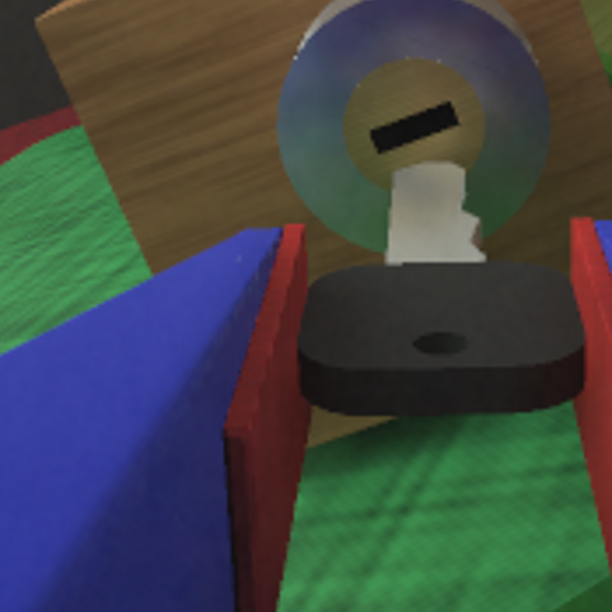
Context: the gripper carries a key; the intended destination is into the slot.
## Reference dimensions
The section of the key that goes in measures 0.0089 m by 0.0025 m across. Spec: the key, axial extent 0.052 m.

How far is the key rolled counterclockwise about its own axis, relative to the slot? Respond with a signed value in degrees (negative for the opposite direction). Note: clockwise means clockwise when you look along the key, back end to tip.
-20
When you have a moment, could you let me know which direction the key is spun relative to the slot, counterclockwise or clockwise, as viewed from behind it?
Clockwise
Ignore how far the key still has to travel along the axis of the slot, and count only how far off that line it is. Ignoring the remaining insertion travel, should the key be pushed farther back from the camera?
No.
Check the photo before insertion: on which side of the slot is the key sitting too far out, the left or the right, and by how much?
The right, 2.5 mm
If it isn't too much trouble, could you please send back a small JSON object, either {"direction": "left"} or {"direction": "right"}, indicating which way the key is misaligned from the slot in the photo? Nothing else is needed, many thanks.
{"direction": "right"}
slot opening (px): (414, 127)
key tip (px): (437, 173)
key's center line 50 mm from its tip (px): (442, 379)
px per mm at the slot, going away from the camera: 9.2
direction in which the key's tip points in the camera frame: [-0.01, -0.27, 0.96]
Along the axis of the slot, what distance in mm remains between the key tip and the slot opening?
Can't tell exactly from nearly end-on: about 0 to 10 mm. A look from the side would help.
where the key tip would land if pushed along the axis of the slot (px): (437, 167)
